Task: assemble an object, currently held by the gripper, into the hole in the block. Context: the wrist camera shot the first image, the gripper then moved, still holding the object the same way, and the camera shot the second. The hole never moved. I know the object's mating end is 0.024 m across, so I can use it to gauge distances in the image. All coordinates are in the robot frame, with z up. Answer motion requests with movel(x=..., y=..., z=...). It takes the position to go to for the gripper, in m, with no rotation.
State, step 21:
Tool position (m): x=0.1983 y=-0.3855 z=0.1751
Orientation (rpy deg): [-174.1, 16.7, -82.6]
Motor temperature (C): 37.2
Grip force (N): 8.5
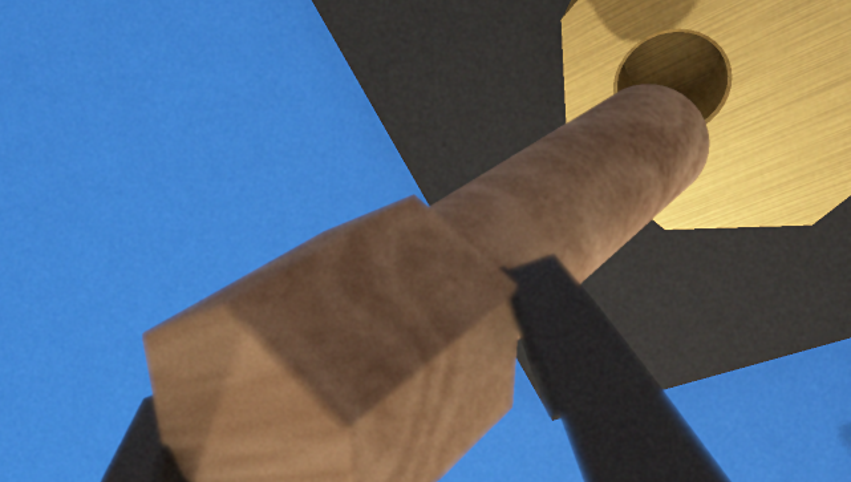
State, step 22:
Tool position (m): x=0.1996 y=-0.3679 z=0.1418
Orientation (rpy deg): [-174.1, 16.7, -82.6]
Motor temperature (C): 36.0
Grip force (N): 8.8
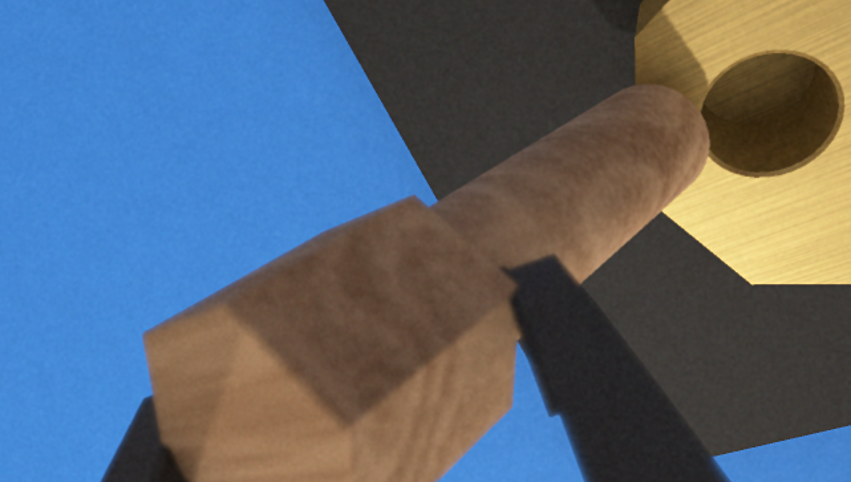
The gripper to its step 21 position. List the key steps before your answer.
Now at x=0.1996 y=-0.3679 z=0.1418
Move by x=-0.0013 y=-0.0176 z=0.0333
x: 0.1996 - 0.0013 = 0.1983
y: -0.3679 - 0.0176 = -0.3855
z: 0.1418 + 0.0333 = 0.1751
=> movel(x=0.1983, y=-0.3855, z=0.1751)

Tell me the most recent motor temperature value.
36.0 C
